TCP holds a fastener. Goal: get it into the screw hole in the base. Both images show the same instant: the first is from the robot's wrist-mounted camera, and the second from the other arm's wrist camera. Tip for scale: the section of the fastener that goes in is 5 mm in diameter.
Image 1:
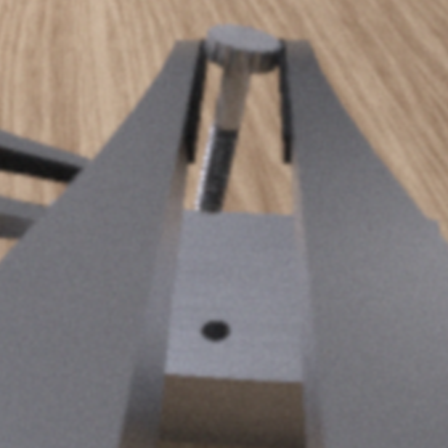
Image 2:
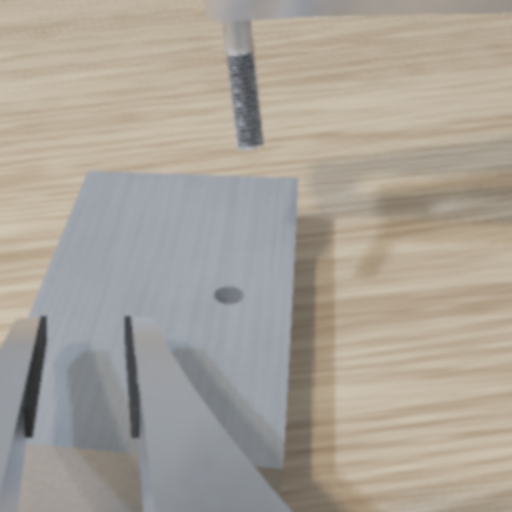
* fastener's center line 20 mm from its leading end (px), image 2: (237, 28)
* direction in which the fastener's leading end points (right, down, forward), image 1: [-0.20, 0.93, 0.31]
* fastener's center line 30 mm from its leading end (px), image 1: (243, 45)
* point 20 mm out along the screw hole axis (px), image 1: (212, 253)

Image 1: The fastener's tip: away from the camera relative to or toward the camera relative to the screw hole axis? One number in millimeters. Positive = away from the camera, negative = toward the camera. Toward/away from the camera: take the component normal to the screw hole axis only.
-3

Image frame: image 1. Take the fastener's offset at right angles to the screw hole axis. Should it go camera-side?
No.
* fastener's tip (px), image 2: (250, 145)
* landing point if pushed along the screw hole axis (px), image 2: (245, 295)

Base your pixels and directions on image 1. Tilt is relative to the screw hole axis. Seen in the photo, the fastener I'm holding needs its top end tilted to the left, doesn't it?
Yes

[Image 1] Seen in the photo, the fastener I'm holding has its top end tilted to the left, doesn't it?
No

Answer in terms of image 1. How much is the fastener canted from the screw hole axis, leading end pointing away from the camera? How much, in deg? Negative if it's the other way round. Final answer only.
-7
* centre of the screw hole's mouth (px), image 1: (215, 330)

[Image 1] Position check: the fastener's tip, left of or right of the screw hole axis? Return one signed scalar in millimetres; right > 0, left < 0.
0
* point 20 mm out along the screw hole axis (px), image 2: (230, 209)
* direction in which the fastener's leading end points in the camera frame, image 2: [0.19, 0.88, 0.43]
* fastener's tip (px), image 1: (208, 207)
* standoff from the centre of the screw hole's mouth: 33 mm
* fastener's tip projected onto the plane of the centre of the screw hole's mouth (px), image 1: (214, 342)
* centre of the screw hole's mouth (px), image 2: (228, 295)
